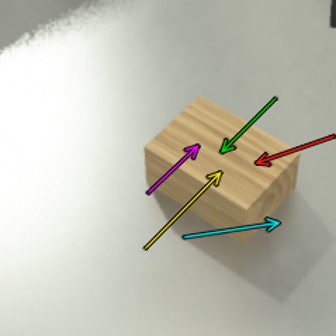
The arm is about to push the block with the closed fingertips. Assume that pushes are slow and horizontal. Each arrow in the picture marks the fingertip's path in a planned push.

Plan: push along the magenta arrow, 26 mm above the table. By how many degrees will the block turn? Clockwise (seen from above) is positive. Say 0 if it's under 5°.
35
